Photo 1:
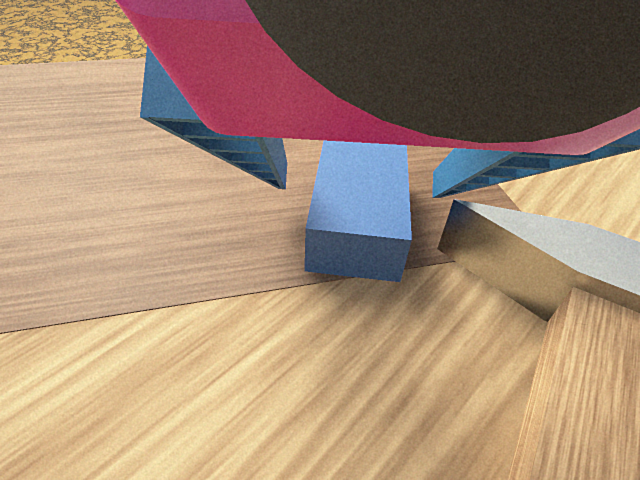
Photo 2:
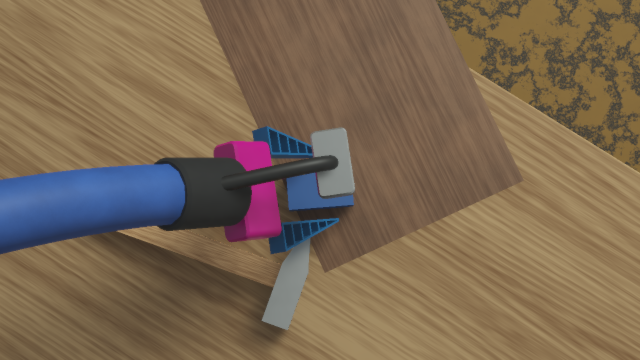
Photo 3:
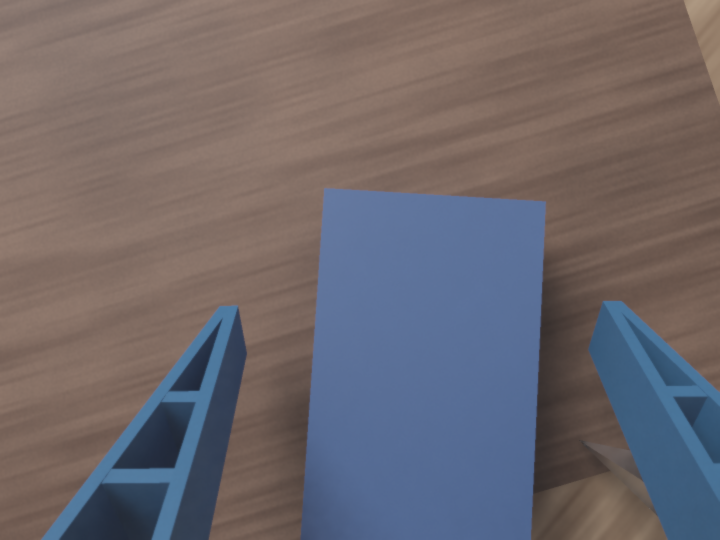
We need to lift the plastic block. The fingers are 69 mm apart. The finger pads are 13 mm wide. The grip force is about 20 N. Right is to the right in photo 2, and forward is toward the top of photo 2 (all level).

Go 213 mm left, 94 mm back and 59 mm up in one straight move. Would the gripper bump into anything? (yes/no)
yes
